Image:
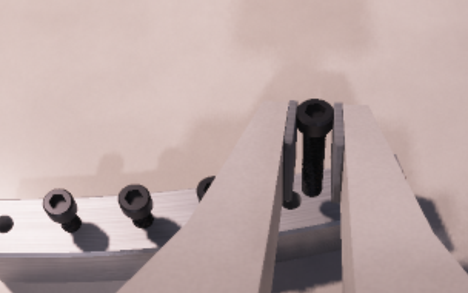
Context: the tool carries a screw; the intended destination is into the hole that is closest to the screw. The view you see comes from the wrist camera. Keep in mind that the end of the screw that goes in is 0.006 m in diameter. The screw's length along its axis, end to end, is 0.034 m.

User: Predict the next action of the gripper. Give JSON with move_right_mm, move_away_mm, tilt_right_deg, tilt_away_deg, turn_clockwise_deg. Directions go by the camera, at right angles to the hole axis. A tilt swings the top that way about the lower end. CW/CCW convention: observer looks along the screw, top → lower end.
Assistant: {"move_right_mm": -5.9, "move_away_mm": -0.3, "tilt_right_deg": 3, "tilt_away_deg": -5, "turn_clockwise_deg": 0}
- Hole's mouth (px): [290, 200]
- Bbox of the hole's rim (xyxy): [279, 190, 301, 209]
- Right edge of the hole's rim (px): [301, 201]
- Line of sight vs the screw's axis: 34°
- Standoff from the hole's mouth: 7 mm
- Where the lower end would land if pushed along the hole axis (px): [310, 201]
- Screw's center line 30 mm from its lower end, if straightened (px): [319, 129]
